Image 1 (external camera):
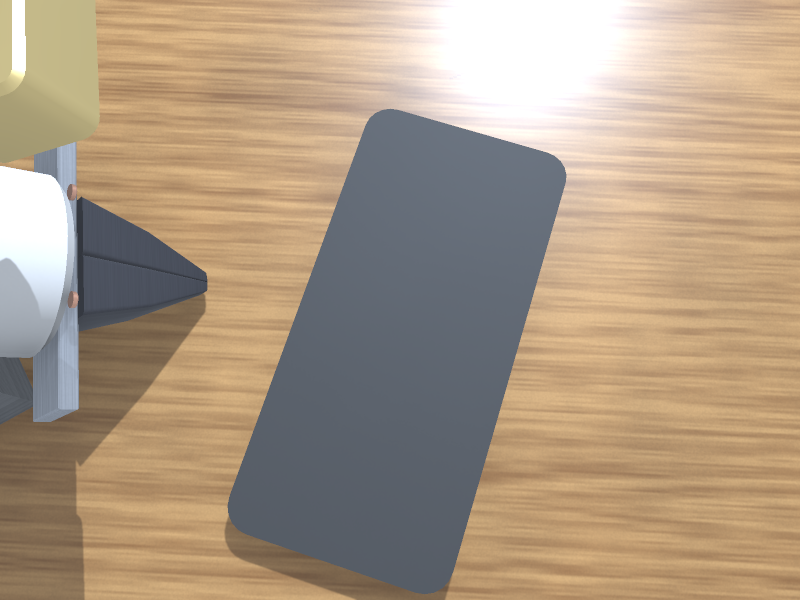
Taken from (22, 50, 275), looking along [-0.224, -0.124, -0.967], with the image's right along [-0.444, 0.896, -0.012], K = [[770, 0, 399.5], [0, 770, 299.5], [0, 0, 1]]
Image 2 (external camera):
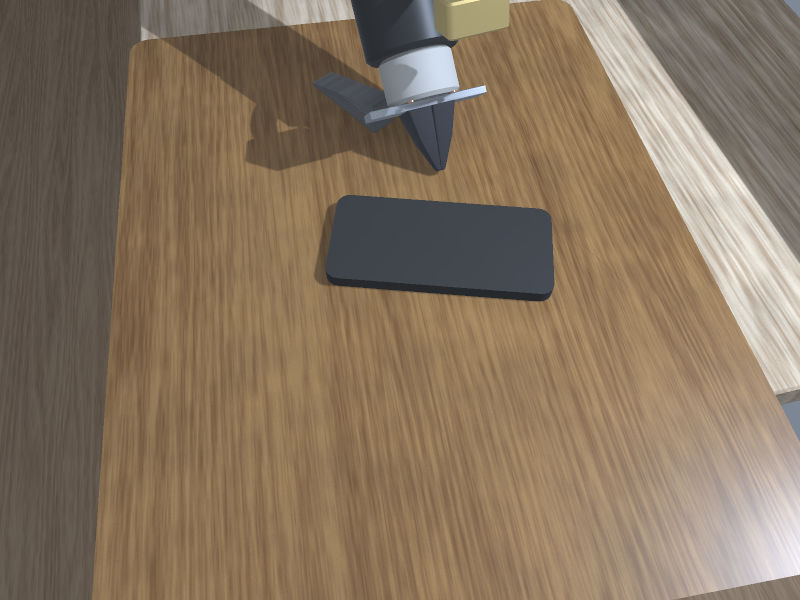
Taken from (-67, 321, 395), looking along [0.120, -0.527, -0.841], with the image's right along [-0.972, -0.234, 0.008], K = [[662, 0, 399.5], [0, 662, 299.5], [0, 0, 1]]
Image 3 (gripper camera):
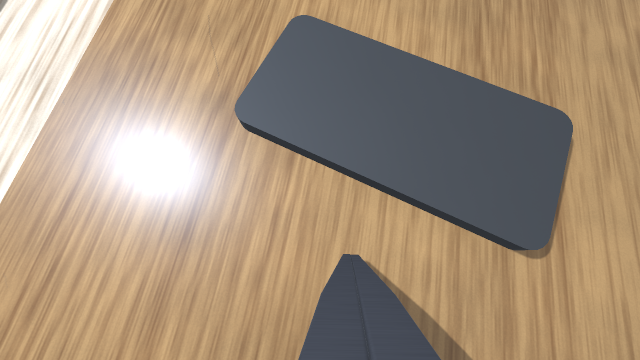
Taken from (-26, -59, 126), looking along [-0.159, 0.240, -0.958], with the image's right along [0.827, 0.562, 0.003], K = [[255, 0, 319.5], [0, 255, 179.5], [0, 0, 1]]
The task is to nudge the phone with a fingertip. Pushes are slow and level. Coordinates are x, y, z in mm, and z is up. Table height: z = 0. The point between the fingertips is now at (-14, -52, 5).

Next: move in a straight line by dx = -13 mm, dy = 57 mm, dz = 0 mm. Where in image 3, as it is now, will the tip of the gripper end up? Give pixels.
(388, 147)

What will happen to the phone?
It slides along with almost no turn.

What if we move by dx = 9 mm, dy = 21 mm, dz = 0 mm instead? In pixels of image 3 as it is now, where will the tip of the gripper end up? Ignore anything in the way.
(390, 231)

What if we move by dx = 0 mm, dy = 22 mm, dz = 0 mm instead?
(374, 217)

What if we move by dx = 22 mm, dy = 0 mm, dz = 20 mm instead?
(408, 294)
